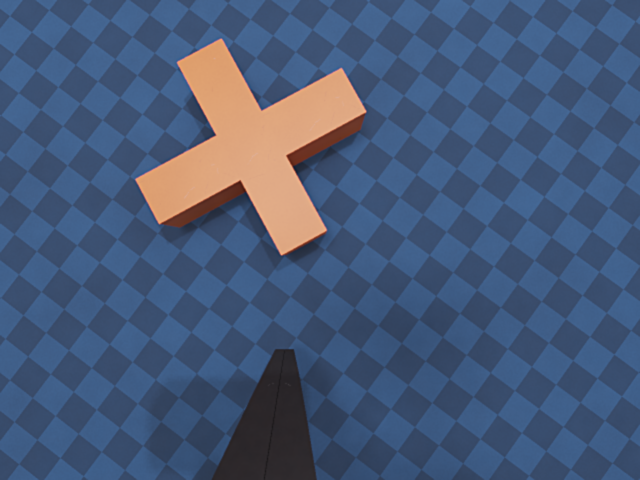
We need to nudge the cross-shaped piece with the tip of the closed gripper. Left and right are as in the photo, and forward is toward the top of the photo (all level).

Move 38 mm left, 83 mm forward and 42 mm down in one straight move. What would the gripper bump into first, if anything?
The table
